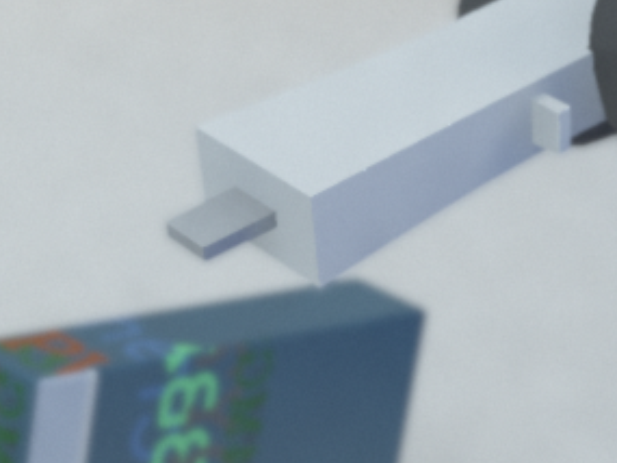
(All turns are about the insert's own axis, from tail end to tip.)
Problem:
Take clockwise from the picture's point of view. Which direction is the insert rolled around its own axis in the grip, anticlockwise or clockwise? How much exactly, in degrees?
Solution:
18 degrees clockwise
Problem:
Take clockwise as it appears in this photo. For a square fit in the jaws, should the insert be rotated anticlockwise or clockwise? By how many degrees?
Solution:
18 degrees anticlockwise
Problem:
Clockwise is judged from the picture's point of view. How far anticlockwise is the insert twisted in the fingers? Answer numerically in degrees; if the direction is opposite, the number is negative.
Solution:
-18
